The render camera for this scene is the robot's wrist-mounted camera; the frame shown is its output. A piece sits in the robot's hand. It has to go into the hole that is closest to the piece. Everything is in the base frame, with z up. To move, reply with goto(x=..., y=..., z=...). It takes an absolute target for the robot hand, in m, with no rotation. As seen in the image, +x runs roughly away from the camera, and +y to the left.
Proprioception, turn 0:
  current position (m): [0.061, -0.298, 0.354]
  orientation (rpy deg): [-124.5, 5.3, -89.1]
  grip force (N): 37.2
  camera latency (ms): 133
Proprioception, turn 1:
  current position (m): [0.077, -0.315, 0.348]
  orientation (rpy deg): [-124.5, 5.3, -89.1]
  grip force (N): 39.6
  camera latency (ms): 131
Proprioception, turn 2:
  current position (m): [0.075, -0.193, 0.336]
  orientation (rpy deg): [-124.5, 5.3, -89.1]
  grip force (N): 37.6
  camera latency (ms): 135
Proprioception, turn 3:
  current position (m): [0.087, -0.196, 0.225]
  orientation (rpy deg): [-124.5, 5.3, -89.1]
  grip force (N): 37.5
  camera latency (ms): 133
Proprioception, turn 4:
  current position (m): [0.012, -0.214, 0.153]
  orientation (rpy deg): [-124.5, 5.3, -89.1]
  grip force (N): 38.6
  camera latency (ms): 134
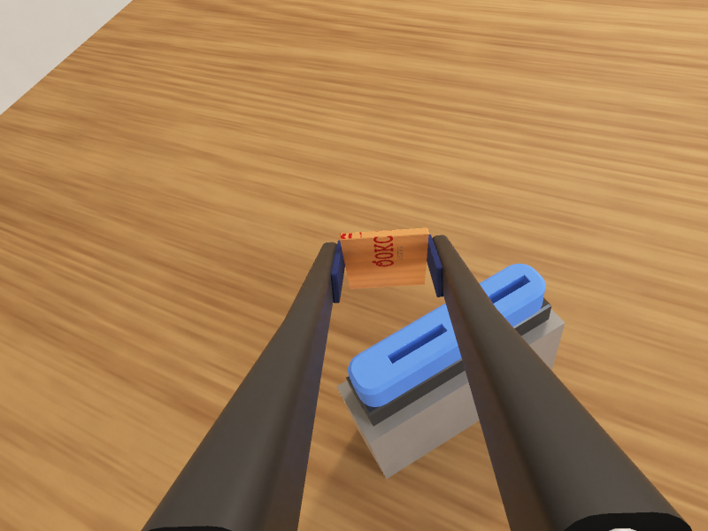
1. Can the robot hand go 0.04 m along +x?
goto(x=0.052, y=-0.214, z=0.153)
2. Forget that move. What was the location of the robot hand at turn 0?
[0.061, -0.298, 0.354]
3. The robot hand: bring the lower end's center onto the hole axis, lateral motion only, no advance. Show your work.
Now at [0.012, -0.214, 0.153]
Move by [0.005, -0.006, 0.000]
x: 0.012 + 0.005 = 0.017
y: -0.214 - 0.006 = -0.220
z: 0.153 + 0.000 = 0.153
=> goto(x=0.017, y=-0.220, z=0.153)
